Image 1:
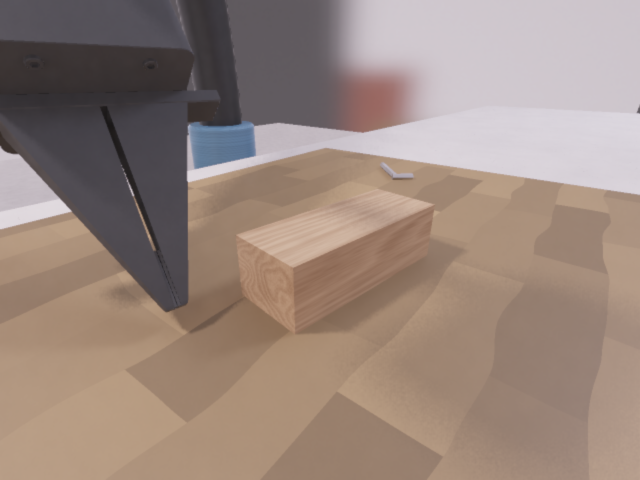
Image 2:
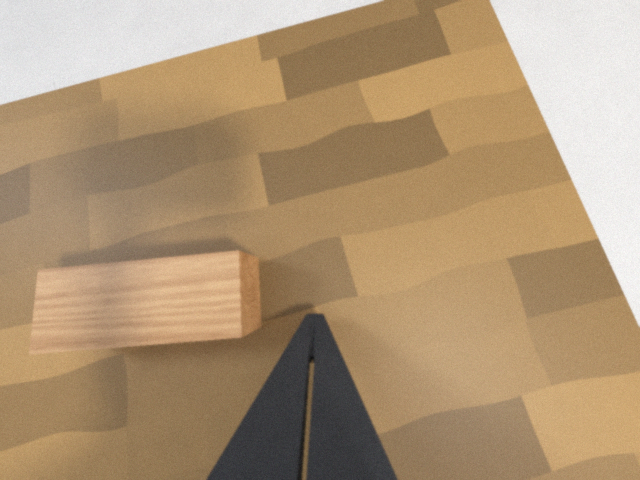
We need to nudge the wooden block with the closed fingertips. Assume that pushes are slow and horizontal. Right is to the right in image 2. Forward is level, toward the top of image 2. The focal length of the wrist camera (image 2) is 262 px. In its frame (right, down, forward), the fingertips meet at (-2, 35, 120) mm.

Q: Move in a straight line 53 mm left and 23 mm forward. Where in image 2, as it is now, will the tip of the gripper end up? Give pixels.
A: (206, 267)

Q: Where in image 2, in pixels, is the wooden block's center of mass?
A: (157, 300)

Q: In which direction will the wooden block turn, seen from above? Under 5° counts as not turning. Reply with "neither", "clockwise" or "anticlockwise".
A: anticlockwise

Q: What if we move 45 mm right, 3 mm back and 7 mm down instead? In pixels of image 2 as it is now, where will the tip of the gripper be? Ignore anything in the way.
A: (411, 322)

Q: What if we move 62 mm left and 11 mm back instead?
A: (182, 341)
